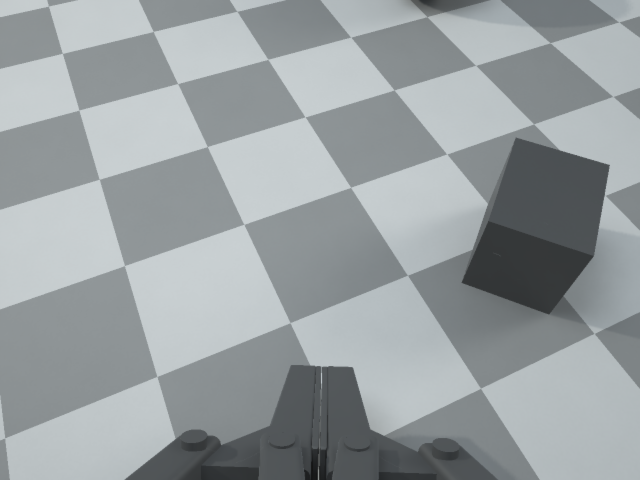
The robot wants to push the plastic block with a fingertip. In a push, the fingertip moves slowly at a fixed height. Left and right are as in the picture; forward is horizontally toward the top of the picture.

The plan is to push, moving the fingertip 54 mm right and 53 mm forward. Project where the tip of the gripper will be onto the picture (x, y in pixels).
(497, 229)

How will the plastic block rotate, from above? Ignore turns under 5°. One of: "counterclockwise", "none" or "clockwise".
clockwise

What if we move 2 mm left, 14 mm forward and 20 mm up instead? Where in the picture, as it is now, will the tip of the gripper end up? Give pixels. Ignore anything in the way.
(312, 313)

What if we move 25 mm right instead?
(421, 401)

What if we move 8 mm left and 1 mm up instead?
(286, 399)

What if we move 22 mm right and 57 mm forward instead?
(390, 218)
